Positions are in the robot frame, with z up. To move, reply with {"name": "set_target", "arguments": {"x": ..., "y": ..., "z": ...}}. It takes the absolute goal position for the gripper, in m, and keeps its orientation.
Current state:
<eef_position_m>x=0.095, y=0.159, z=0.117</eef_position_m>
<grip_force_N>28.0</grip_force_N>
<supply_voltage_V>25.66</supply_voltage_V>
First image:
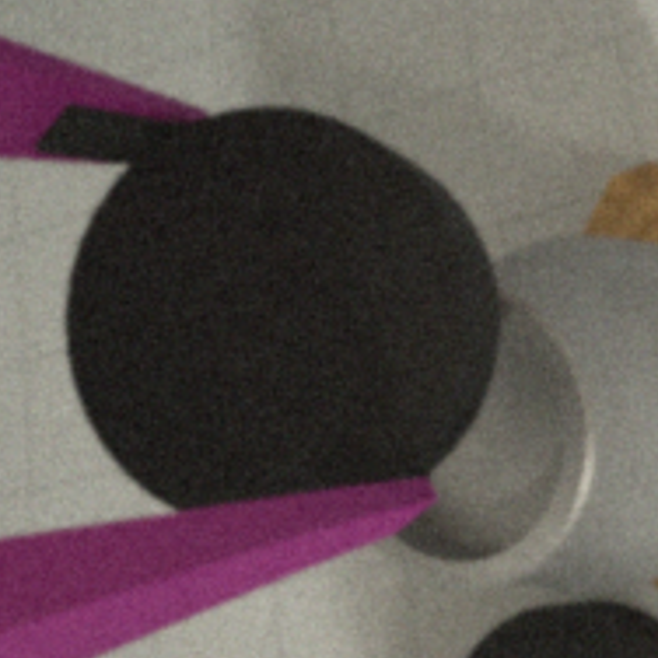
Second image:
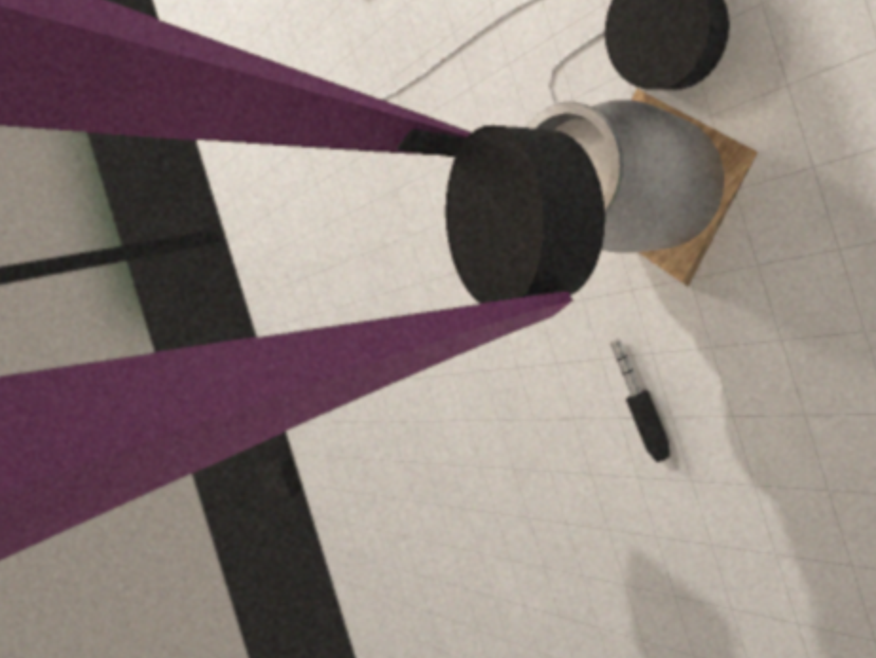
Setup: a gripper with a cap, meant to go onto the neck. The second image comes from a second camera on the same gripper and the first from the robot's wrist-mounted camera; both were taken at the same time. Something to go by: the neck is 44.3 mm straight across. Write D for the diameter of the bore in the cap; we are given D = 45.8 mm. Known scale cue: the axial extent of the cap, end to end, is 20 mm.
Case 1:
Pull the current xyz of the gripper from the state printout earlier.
x=0.095, y=0.159, z=0.117
